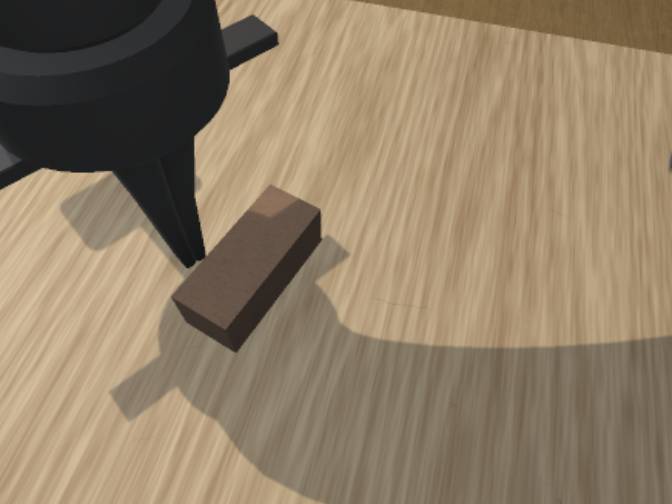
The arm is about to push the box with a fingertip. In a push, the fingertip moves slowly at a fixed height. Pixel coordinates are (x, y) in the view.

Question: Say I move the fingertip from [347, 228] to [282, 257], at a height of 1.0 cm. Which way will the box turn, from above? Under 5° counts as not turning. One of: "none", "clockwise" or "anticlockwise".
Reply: anticlockwise
